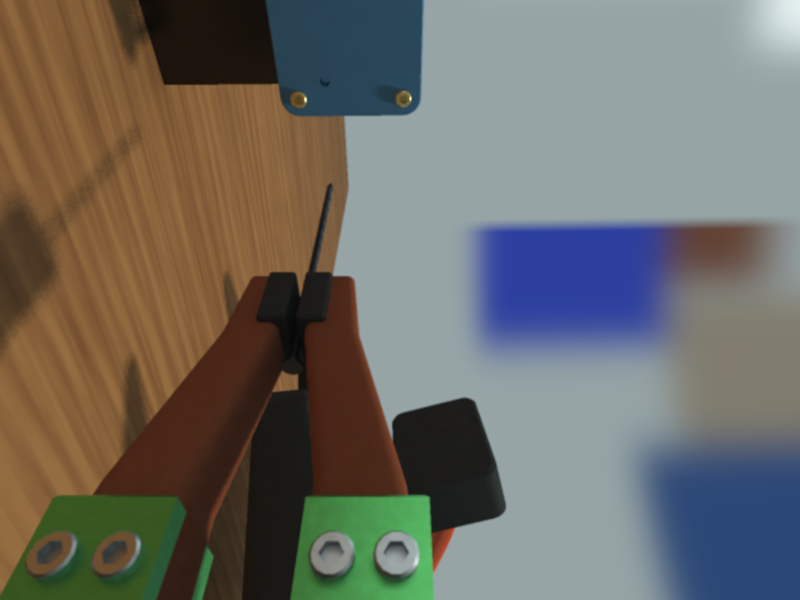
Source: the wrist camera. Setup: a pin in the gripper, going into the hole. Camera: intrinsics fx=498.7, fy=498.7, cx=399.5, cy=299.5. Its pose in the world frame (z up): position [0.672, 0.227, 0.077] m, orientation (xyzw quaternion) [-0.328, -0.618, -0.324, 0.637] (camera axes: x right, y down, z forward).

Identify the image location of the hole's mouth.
[324, 81]
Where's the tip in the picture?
[331, 182]
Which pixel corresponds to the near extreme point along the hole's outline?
[325, 76]
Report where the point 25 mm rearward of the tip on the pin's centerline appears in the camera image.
[321, 226]
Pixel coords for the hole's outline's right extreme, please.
[329, 82]
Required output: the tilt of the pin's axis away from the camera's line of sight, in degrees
29
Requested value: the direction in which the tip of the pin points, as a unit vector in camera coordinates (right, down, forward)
[0.00, -0.66, 0.75]
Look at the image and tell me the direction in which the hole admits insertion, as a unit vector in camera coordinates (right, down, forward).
[-0.03, -0.66, 0.75]
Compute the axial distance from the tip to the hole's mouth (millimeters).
9
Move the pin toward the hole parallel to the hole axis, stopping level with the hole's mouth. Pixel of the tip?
[333, 169]
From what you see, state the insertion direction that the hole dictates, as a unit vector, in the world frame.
[-0.97, 0.23, 0.00]
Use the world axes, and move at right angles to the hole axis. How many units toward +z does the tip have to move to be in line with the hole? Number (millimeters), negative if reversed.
0
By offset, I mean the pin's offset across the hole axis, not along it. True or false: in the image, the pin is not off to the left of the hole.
True
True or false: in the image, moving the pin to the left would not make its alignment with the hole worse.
True
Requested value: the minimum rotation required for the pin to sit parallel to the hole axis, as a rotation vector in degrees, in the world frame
[0, -2, 0]
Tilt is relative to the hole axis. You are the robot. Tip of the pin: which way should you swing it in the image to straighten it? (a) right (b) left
b
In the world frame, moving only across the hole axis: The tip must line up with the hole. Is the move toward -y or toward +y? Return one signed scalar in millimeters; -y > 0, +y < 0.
27
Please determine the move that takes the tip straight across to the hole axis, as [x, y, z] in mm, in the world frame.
[-6.5, -27.2, 0.0]
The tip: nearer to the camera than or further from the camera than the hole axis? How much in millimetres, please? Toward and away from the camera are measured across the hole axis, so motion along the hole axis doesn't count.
27 mm further
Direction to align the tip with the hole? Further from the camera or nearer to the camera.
nearer
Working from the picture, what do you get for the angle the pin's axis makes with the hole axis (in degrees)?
2
